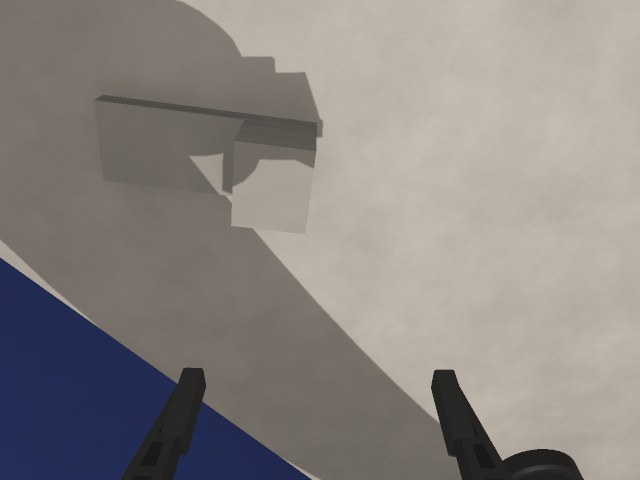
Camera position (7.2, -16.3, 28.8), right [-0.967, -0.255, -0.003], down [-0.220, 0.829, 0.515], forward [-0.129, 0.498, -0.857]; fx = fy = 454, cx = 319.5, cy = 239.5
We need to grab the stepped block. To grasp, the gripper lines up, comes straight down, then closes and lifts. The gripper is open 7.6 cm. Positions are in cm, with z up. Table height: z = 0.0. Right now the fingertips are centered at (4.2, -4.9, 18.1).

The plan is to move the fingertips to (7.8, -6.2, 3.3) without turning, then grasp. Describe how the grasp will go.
It's held firmly, and lifts cleanly.

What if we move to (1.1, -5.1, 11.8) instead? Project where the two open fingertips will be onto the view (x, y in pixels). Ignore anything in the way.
(305, 280) and (470, 281)

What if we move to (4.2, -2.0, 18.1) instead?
(194, 430) and (402, 432)
